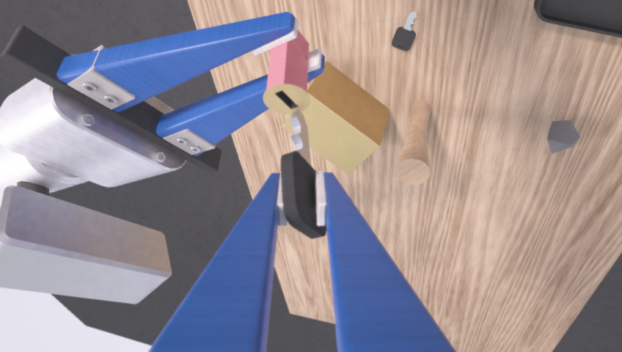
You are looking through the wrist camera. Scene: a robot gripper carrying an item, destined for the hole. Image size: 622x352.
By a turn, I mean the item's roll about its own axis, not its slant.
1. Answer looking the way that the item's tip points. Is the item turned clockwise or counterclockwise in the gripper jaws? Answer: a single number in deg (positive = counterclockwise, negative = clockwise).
+24

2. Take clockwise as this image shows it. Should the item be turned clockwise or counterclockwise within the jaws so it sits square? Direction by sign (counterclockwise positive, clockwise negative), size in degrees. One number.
-24
